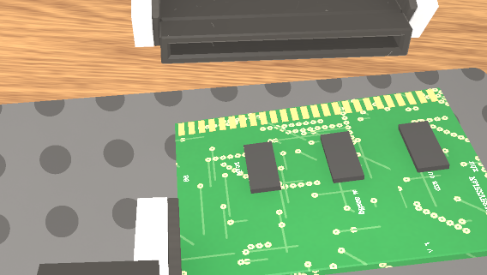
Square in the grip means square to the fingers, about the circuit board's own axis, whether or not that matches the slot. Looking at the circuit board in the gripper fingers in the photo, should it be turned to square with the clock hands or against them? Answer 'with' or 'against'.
with
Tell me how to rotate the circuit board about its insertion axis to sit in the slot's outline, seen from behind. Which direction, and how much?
Clockwise, 7.6 degrees
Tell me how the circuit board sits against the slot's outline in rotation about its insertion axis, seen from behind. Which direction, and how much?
Counterclockwise, 7.6 degrees
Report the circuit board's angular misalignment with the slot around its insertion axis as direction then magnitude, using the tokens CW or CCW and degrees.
CCW 7.6
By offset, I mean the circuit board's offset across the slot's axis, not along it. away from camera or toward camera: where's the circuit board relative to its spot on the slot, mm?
toward camera, 3.4 mm
